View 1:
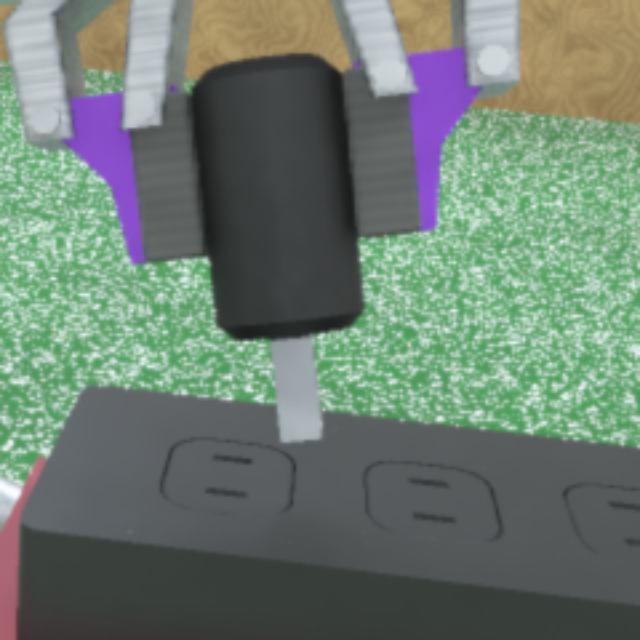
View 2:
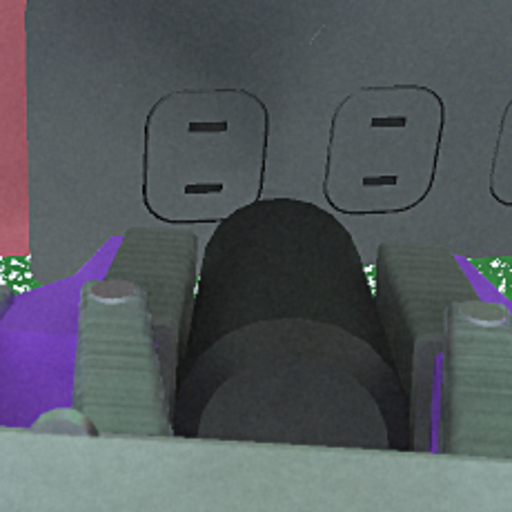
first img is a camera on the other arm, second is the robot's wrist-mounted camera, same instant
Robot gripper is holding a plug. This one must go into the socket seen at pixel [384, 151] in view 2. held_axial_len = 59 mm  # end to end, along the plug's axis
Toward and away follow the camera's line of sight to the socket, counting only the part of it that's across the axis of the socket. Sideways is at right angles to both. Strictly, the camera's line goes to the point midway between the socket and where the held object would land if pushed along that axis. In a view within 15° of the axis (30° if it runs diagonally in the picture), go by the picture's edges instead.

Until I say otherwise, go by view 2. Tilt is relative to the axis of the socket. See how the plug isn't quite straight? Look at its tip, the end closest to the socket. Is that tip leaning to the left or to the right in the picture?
Right
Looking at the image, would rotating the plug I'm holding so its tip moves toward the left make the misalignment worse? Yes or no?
No
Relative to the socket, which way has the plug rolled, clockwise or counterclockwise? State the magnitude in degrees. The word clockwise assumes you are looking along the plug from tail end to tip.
0°
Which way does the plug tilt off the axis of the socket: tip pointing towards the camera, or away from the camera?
away
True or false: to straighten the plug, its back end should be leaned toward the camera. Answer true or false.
false
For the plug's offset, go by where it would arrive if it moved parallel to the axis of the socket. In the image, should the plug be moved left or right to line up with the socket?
Right
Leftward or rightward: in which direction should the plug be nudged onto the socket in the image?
Rightward
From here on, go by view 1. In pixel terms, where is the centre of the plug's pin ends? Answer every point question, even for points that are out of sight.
(302, 436)
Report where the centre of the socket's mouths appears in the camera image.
(431, 499)
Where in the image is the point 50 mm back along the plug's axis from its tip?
(269, 122)
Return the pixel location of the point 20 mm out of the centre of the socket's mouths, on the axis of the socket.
(449, 390)
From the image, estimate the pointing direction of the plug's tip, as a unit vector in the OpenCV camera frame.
[0.11, 0.99, 0.07]
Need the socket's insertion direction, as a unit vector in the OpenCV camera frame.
[-0.08, 0.92, 0.37]
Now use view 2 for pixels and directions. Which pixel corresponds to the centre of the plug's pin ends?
(278, 229)
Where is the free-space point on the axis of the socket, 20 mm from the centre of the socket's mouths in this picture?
(426, 216)
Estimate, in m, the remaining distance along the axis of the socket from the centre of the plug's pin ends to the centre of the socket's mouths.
0.012 m
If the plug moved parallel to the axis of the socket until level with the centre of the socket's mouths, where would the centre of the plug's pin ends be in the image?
(263, 189)
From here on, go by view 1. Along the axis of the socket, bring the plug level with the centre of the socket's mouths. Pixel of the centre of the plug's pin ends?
(294, 503)
